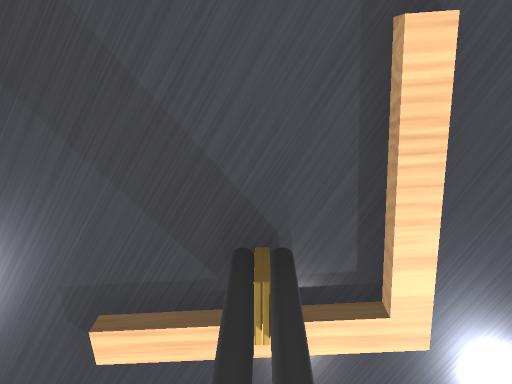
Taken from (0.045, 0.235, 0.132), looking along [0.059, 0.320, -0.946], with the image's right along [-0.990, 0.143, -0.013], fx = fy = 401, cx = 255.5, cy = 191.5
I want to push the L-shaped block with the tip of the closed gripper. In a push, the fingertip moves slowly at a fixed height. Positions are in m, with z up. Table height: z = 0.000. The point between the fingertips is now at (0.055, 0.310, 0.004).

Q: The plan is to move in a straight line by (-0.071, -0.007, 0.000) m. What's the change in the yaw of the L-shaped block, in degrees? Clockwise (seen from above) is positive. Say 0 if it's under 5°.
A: 0
